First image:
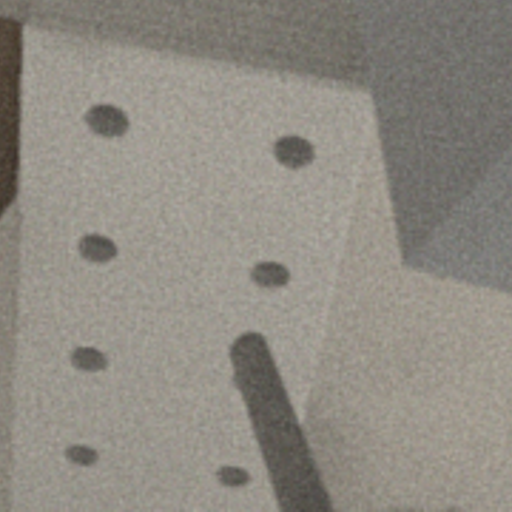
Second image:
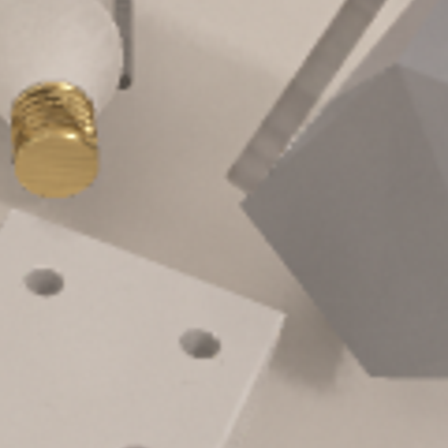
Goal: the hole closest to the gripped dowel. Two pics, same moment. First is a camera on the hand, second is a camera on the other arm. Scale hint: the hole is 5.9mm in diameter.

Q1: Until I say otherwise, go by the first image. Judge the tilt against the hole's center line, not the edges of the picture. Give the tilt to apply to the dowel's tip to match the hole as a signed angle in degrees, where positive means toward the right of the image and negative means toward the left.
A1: +15°
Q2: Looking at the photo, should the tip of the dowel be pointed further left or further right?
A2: It should be pointed further right.
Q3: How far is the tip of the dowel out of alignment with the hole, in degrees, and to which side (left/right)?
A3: 15 degrees, left
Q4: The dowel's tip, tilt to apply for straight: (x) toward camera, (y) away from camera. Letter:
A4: x
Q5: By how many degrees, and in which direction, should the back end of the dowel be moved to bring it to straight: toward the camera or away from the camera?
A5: 30°, away from the camera
